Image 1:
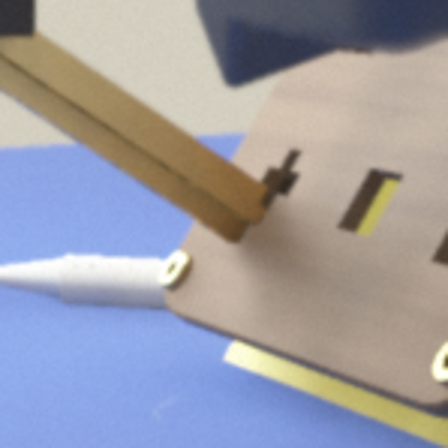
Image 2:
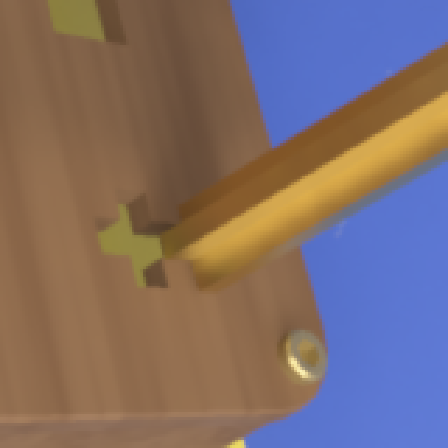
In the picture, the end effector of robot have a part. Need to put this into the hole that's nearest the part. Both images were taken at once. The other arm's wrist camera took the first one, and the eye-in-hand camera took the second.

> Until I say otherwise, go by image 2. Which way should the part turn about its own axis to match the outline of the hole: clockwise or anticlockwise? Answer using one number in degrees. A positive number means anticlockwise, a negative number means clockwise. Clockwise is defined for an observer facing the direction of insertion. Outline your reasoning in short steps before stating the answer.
Across its tip, its midline runs from (185, 213) to (203, 289)
Matched to the hole, that would run from (185, 214) to (202, 289)
So it's rolled about 2° anticlockwise
Answer: -2
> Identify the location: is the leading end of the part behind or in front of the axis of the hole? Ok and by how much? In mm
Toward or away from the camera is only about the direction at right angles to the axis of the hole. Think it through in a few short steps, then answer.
Image 2: tip at (194, 251), hole at (141, 238)
Image 1: tip at (250, 217), hole at (278, 181)
Let g be the gap along the axis, d the offset away from image 2's camera, and s the offset downward in image 2
s ≈ 3.9 mm
In image 2 it looks 3.3 mm out along the axis: 0.75 g + 0.66 d - 0.01 s = 3.3
In image 1 it looks 0.3 mm out along the axis: 0.91 g - 0.26 d + 0.33 s = 0.3
Solving: g = 0.3 mm, d = 4.7 mm
Answer: 4.7 mm behind
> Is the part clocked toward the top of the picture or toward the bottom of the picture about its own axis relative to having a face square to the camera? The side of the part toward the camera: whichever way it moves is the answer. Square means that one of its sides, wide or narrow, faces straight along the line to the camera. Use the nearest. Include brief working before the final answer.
Across its tip, its midline runs from (185, 213) to (203, 289)
Square to the camera, that would run from (173, 216) to (215, 286)
So it's rolled about 24° toward the top of the picture
Answer: Up
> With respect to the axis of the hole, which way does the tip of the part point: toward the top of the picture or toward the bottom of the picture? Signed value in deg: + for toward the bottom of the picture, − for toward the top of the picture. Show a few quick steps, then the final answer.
Tip at (194, 251)
30 mm back along its center line: (420, 117)
If it were straight, that would be at (414, 105)
The difference has a component of 13.6 px toward the bottom of the picture
At about 11.13 px/mm, that's 13.6 / 11.13 = 1.2 mm
Its rear end leans asin(1.2 / 30) = 2° that way, so its tip points toward the top of the picture
Answer: -2
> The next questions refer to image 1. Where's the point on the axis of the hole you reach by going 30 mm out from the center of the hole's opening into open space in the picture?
(110, 61)
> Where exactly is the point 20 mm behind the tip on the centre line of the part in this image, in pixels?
(136, 139)
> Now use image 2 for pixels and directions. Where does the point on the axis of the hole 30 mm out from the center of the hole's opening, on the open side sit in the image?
(363, 86)
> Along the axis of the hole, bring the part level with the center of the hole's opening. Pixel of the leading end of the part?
(192, 252)
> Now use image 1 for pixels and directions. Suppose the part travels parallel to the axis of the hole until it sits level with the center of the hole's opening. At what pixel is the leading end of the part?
(252, 218)
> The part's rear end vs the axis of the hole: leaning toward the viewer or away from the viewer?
Away
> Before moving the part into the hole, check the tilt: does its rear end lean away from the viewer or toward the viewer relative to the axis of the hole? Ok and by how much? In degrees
2 deg away
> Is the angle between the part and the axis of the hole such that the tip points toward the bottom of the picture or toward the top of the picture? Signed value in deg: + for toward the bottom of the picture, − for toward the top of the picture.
-1
